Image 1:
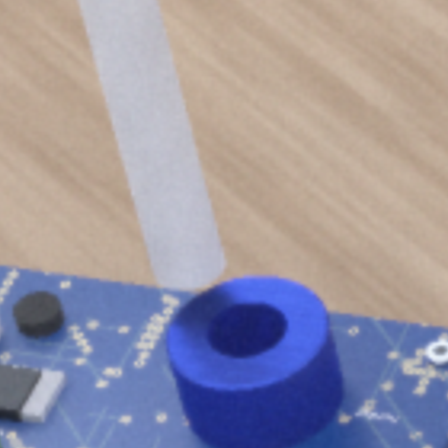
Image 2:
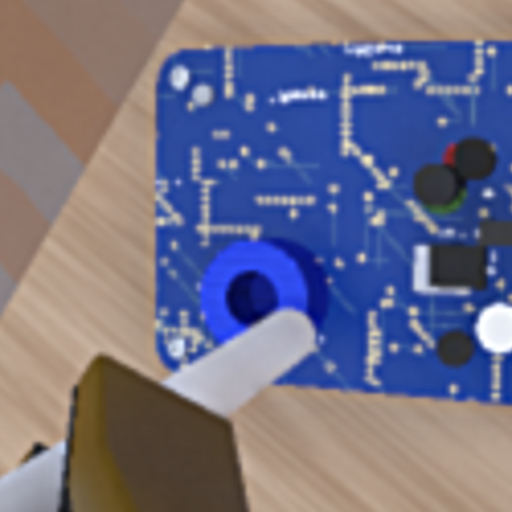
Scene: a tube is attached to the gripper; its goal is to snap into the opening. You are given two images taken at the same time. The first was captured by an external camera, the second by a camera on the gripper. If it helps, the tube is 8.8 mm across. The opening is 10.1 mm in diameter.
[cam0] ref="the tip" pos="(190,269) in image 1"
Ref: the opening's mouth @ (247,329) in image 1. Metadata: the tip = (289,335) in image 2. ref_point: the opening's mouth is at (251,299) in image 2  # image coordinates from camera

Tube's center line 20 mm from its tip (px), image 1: (154,136)
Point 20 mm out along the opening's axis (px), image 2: (200,309)
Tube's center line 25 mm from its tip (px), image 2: (237,371)
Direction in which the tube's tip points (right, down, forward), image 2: [0.43, -0.20, 0.88]
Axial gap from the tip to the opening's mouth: 4 mm
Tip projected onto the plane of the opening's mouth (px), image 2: (298,332)
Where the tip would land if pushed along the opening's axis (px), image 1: (196,292)
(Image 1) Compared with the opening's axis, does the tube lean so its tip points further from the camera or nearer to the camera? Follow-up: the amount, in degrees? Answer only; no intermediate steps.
Nearer, 6.7°
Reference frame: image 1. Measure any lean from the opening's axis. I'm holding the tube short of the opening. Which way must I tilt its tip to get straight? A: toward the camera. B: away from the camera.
B
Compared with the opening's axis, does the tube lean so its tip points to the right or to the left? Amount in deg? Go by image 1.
0.0°
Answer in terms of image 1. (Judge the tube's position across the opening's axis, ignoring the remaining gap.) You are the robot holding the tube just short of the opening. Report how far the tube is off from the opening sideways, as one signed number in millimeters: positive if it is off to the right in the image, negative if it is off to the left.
-5 mm
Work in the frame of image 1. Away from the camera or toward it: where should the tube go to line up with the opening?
Toward it
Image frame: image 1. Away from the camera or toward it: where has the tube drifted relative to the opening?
Away from it
